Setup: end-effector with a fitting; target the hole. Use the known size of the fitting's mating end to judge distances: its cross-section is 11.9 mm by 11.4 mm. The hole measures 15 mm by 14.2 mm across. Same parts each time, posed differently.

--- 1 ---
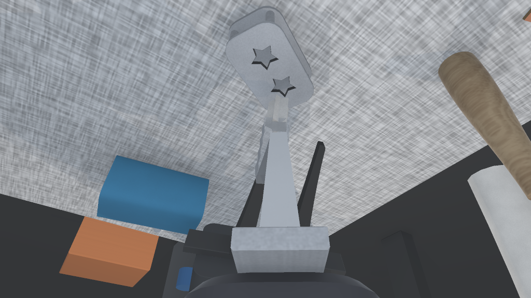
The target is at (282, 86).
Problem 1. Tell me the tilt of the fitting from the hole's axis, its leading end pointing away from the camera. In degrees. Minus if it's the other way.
+1
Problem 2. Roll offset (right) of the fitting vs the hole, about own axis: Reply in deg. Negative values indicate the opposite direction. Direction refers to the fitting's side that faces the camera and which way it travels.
+28
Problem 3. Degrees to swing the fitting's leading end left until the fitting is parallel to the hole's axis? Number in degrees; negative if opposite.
+5
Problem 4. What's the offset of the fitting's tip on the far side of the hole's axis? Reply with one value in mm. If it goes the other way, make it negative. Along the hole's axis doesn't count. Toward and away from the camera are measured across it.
+1.9
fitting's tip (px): (279, 102)
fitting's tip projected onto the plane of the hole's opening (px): (279, 89)

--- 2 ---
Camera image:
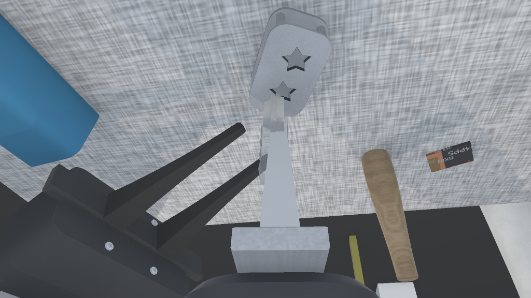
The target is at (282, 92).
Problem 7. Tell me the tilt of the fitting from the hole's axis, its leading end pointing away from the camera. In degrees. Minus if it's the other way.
0
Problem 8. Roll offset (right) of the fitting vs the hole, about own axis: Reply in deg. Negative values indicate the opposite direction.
-19
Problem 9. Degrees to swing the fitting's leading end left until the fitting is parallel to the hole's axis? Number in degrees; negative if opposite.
0
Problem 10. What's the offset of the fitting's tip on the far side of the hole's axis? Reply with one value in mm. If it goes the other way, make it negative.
+1.8
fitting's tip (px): (275, 101)
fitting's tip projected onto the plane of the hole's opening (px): (275, 95)

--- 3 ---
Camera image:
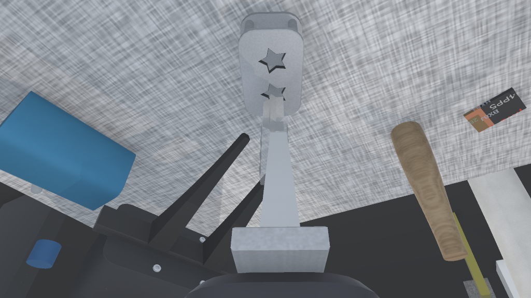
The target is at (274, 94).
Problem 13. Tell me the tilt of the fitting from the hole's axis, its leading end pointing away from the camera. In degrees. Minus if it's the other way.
0
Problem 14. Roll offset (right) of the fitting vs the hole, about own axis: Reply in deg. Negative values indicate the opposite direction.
0
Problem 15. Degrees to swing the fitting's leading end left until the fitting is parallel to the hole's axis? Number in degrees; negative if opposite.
0
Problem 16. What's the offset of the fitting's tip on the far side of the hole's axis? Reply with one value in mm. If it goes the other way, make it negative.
0.0
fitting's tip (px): (274, 101)
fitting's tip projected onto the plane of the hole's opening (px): (274, 94)

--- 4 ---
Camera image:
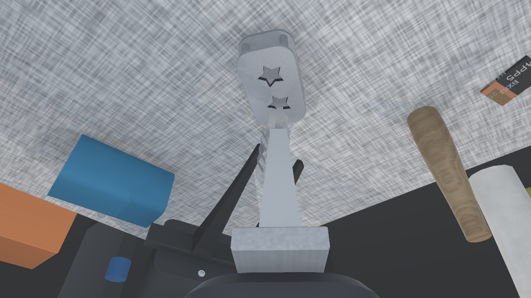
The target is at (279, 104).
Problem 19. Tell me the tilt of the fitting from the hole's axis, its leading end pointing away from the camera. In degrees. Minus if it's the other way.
+11
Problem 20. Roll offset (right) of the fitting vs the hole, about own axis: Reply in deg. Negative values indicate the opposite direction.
-11
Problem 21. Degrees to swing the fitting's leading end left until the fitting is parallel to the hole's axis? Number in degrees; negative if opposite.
+3
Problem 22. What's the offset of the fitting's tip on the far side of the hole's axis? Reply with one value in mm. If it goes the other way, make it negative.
-4.7
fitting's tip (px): (277, 114)
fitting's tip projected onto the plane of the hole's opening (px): (277, 98)

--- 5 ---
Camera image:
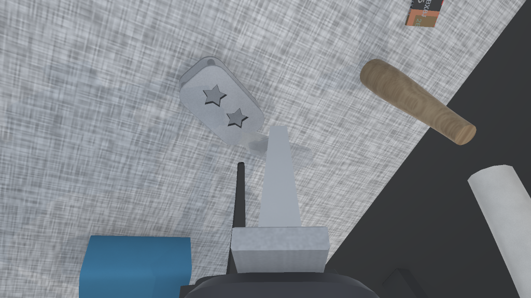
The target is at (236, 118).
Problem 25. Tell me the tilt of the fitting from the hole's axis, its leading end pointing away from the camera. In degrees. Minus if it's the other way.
+14
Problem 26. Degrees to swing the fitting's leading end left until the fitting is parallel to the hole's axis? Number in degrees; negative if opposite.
-21
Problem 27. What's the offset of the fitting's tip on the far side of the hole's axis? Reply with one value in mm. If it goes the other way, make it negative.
-0.8
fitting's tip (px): (246, 139)
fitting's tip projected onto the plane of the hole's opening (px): (238, 117)

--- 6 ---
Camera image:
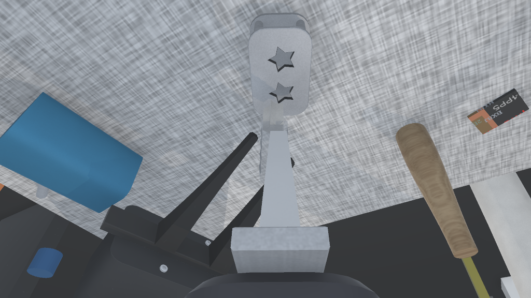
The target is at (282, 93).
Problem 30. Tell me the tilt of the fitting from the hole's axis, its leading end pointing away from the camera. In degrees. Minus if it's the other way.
+3
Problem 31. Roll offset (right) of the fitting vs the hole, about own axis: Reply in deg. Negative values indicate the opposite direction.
0
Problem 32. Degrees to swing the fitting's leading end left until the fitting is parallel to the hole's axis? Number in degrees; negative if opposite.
0
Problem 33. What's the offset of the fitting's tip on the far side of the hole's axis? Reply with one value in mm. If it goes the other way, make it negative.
+3.1
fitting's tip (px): (274, 108)
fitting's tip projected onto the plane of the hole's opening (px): (274, 97)

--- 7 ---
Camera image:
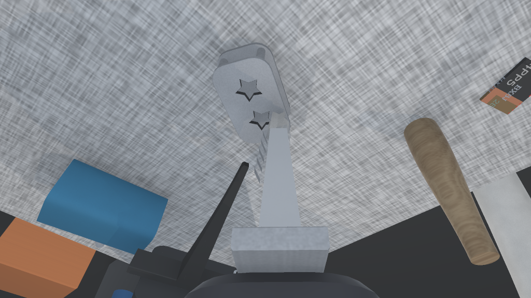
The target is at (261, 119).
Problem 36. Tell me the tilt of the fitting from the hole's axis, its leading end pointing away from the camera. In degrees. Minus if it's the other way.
+9
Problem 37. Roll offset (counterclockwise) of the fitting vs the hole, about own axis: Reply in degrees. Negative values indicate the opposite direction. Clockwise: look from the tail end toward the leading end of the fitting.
+3
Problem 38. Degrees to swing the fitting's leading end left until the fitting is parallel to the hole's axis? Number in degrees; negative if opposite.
+4
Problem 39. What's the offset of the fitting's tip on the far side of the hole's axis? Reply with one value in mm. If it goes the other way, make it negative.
-3.4
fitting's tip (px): (279, 118)
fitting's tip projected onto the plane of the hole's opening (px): (279, 116)
